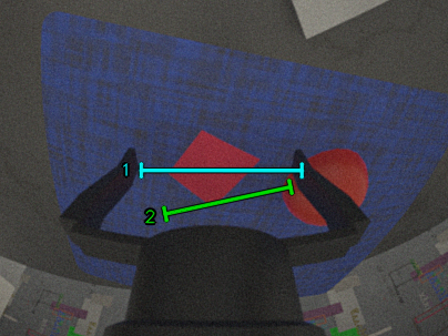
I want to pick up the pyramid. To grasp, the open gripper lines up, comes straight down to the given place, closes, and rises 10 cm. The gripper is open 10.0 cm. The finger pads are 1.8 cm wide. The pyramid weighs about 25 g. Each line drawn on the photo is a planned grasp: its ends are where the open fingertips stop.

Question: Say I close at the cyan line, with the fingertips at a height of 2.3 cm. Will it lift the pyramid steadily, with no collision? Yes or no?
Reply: No
